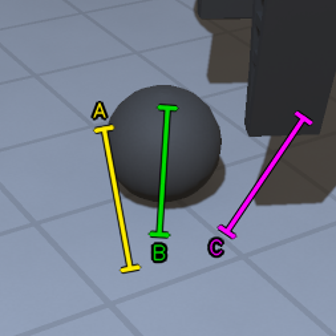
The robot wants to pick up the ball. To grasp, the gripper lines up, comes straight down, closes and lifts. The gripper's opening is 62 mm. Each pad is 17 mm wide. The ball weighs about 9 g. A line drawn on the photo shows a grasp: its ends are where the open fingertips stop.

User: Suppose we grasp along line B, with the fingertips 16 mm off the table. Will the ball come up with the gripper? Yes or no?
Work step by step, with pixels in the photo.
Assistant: Open fingertips: (167, 107) and (159, 234)
Way in: clear.
The fingers overlap it by 15 mm from their tips.
Width at the pads: 29 mm
Once gripped, the pads press on it about 5° from head-on.
Weight: about 9 g
Center of mass: (163, 143), 1 mm horizontally from the middle of where it's gripped
The pads can hold that.
Answer: Yes
